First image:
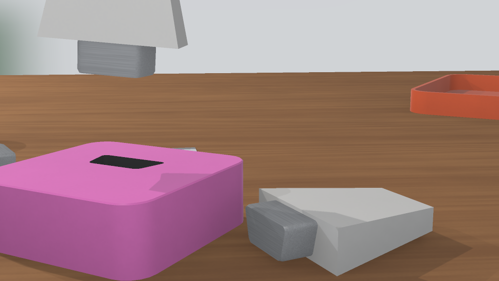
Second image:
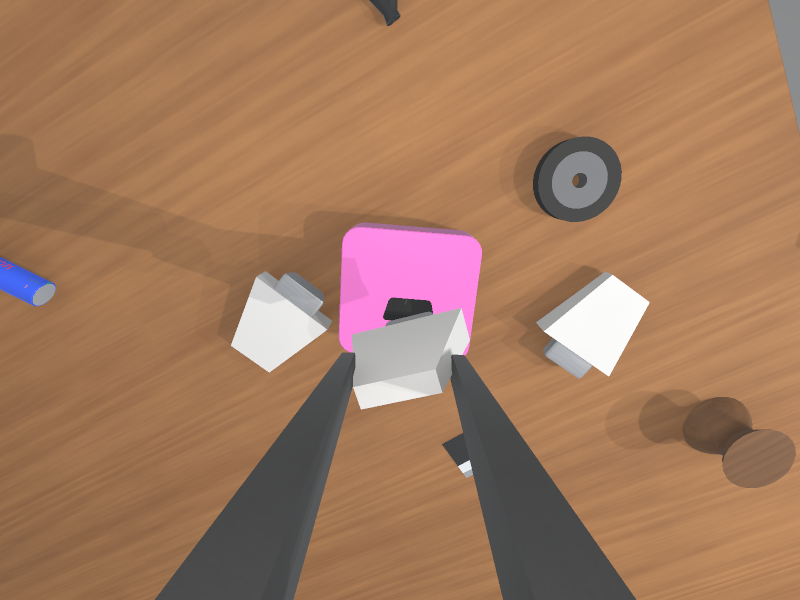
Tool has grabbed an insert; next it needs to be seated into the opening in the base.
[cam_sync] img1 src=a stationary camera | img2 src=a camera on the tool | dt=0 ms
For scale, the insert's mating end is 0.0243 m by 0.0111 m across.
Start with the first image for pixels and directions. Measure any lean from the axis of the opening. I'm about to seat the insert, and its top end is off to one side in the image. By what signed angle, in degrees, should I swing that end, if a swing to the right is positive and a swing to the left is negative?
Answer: -4°
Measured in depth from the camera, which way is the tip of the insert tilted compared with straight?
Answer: Away from the camera
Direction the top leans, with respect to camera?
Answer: Toward the camera.
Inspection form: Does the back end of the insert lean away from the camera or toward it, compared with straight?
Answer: The back end leans 3° toward the camera.
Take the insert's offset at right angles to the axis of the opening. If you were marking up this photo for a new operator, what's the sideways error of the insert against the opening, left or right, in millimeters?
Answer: Left, 2.1 mm
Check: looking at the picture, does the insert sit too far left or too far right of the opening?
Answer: Too far left
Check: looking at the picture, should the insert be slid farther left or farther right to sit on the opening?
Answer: Farther right
